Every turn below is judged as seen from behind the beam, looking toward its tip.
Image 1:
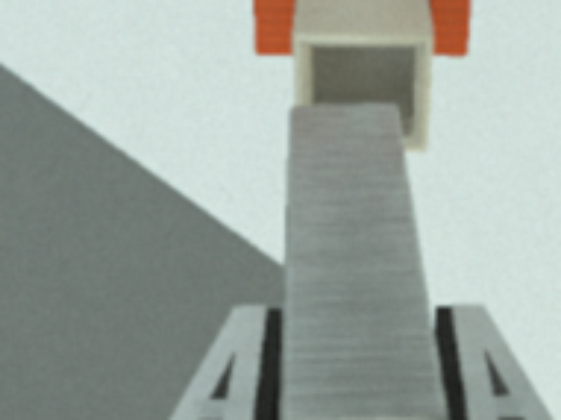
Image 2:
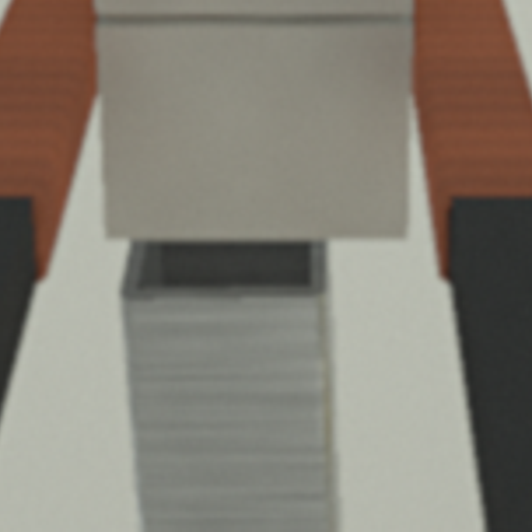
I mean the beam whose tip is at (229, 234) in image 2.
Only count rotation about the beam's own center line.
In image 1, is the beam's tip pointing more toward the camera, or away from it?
Away

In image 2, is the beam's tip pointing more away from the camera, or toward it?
Toward

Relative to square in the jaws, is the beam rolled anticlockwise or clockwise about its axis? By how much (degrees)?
0 degrees
